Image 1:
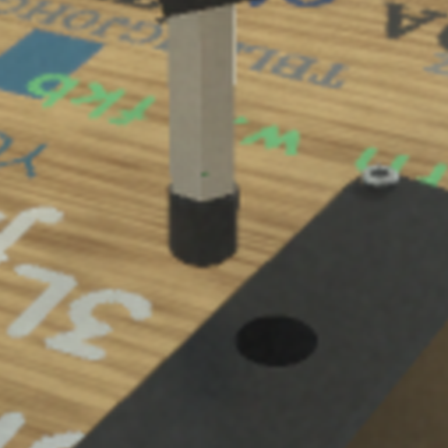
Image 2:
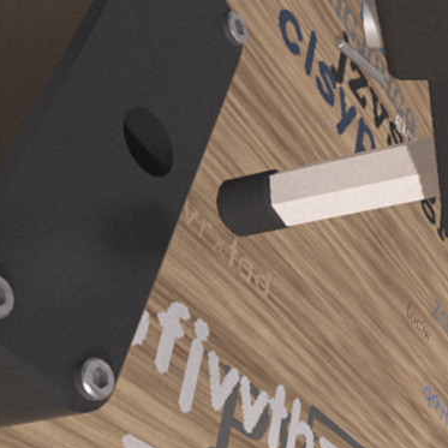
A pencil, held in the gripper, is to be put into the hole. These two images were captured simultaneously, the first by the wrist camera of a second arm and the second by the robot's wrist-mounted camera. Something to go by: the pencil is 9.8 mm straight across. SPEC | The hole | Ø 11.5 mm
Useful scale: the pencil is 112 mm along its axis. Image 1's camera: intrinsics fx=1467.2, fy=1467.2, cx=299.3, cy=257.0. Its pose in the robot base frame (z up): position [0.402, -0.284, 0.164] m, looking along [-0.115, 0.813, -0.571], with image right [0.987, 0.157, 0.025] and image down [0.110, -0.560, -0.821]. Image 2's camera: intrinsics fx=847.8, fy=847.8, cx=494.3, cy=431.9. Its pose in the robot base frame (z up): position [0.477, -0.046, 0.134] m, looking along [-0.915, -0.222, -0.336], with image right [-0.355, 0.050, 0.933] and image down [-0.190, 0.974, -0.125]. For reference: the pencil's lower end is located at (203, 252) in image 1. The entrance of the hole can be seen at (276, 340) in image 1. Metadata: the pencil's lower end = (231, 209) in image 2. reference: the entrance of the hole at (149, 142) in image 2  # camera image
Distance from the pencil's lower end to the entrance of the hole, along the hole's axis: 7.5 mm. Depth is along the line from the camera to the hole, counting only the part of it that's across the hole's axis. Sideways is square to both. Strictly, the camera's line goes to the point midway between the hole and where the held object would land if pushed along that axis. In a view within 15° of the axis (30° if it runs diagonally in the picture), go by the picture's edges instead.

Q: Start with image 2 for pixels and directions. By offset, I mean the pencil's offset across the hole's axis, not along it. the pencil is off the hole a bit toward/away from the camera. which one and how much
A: away, 4.7 mm
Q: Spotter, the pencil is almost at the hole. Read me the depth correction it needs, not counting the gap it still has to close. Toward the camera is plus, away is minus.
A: +4.7 mm
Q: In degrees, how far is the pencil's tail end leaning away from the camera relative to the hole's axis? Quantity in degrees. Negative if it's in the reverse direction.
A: -1
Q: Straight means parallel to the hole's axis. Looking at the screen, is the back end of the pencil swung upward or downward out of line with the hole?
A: downward
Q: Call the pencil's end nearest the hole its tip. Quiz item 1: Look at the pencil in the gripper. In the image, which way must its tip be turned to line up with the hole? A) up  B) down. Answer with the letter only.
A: B
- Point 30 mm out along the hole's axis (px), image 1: (279, 152)
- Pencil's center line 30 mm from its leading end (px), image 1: (202, 56)
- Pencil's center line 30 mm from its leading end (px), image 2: (384, 176)
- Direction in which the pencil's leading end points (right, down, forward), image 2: [-0.94, 0.09, 0.34]
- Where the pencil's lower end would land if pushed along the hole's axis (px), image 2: (196, 218)
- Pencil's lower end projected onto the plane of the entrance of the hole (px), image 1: (204, 295)
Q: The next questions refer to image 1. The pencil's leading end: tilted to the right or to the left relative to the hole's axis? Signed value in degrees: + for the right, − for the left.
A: 0
